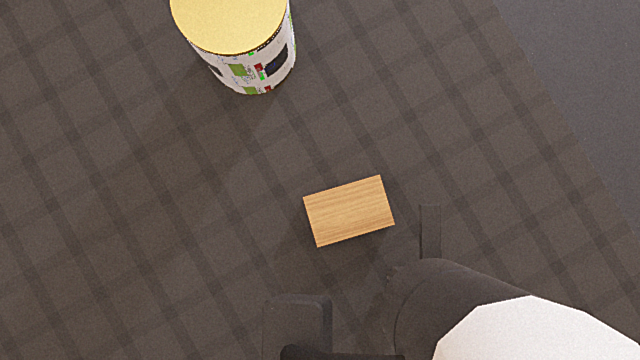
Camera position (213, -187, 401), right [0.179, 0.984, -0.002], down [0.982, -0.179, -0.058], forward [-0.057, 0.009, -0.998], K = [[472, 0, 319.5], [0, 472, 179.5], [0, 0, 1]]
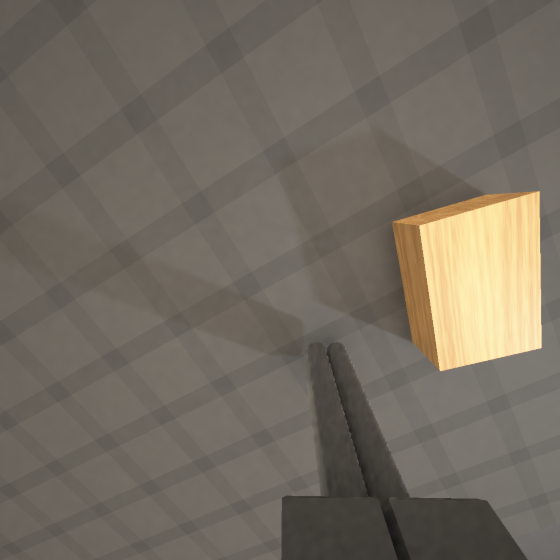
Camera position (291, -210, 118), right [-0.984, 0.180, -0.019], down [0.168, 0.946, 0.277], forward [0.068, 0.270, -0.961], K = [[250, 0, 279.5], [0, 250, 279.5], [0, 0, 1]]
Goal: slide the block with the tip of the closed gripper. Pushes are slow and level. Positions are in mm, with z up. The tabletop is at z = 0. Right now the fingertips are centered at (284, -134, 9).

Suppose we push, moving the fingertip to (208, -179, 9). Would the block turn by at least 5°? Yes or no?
Yes

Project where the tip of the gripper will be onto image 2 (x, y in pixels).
(486, 246)

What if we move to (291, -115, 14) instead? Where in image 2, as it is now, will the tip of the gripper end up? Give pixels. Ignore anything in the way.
(316, 401)

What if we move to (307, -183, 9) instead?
(259, 277)
